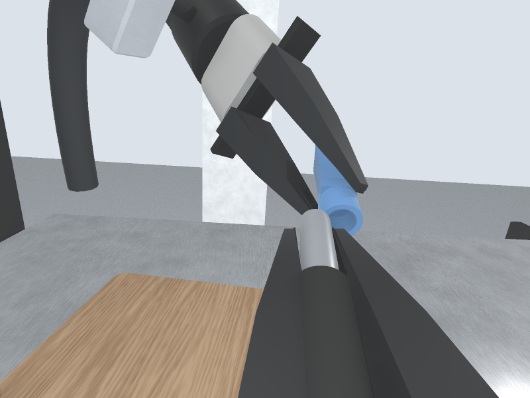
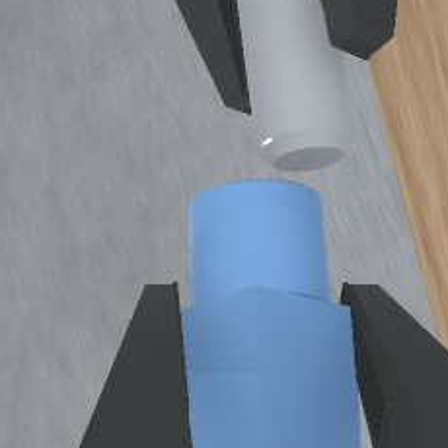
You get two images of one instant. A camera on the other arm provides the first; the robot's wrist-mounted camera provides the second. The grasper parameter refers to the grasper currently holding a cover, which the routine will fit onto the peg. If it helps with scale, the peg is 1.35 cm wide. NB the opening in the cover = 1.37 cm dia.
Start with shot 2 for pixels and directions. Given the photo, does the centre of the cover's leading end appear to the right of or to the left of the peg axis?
left
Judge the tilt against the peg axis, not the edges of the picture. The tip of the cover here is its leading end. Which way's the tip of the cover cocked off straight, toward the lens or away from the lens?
Away
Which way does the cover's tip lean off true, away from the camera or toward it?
Away
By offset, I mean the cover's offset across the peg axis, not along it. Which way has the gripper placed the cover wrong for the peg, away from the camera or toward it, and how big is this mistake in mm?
Away from the camera, 9.3 mm.
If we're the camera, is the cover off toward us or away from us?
away from us
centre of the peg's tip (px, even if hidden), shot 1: [314, 220]
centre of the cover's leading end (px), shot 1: [341, 221]
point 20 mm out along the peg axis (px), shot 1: [313, 201]
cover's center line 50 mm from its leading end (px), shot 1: [331, 172]
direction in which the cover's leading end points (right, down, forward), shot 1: [-0.09, 0.52, -0.85]
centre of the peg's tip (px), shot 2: [308, 159]
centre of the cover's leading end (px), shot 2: [254, 204]
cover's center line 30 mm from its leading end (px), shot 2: [267, 412]
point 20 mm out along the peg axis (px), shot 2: [329, 304]
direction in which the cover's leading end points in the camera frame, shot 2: [0.00, -0.93, 0.36]
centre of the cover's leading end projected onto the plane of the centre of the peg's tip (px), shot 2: [252, 188]
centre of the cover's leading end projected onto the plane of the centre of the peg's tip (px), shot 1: [342, 224]
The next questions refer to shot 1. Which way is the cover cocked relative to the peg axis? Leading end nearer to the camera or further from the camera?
further
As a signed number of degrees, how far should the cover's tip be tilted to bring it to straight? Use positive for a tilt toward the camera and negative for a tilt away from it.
+6°
